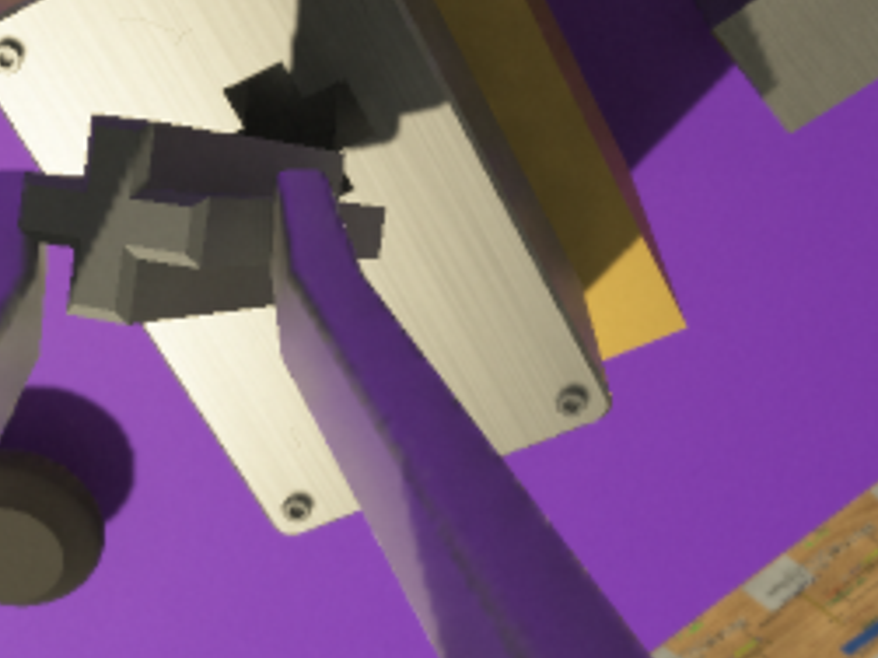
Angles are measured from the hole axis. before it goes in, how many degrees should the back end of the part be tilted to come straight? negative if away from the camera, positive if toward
-27°
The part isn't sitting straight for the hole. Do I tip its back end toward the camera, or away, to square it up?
Away
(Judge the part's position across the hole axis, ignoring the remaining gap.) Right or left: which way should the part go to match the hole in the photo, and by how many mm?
Left, 3.9 mm
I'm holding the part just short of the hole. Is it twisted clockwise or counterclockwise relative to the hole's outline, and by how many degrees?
Clockwise, 31 degrees.
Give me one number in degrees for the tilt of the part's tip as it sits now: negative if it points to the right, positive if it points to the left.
-17°
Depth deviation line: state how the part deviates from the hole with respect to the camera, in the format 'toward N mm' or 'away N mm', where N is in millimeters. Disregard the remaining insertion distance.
away 5.4 mm
